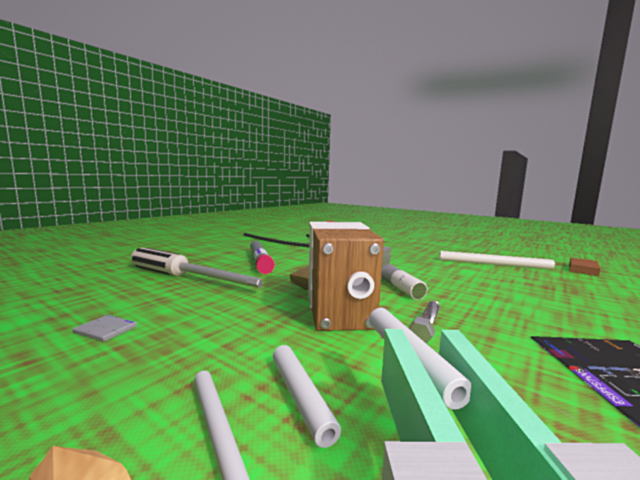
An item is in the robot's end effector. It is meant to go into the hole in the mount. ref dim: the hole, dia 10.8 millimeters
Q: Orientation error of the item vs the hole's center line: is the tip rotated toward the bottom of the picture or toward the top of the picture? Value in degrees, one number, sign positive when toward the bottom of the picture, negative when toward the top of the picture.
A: 1
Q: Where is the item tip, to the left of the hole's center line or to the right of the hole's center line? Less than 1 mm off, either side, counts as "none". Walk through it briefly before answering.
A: Tip at (379, 318), hole at (361, 285)
Gap along the axis ≈ 43.5 mm
Pushed straight in, it lands at (358, 285)
Its miss has a component of 2.8 px to the left
Scale that way ≈ 1.75 px/mm
Offset = 2.8 / 1.75 = 1.6 mm
Answer: left
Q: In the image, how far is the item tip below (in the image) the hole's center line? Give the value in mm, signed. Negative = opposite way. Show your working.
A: Tip at (379, 318), hole at (361, 285)
Gap along the axis ≈ 43.5 mm
Pushed straight in, it lands at (358, 285)
Its miss has a component of 0.3 px toward the top of the picture
Scale that way ≈ 1.69 px/mm
Offset = 0.3 / 1.69 = 0.2 mm
Answer: -0.2
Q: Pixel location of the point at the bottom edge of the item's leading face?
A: (379, 328)
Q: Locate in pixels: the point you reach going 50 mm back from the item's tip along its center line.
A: (450, 386)
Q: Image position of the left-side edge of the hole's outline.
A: (351, 286)
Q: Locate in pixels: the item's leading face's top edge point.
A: (379, 308)
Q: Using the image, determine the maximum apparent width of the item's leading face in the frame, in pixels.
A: 22 px
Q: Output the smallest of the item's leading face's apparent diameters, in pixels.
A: 19 px
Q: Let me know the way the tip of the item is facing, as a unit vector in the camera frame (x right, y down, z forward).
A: [-0.24, -0.17, 0.96]
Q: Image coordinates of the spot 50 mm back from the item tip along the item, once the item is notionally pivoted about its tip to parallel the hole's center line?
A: (426, 392)
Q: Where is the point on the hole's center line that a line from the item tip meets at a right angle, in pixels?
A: (382, 318)
